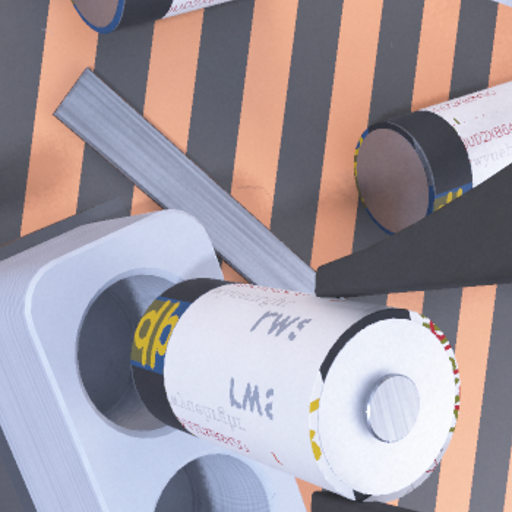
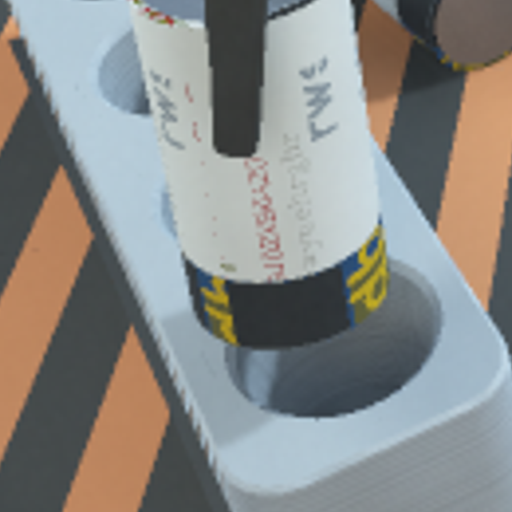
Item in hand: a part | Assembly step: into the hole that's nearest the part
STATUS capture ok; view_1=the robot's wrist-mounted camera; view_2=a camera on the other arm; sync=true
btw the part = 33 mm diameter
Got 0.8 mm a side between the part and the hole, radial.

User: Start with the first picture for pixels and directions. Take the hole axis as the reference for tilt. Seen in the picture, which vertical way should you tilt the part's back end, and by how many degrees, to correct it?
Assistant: Up, 8°
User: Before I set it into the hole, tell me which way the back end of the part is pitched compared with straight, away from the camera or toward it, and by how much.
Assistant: Toward the camera by 4°
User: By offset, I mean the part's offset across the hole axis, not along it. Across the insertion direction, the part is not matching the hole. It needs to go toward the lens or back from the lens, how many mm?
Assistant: Toward the lens, 5 mm.
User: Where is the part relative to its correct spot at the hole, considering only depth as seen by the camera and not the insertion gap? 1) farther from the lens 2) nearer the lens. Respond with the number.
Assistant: 1
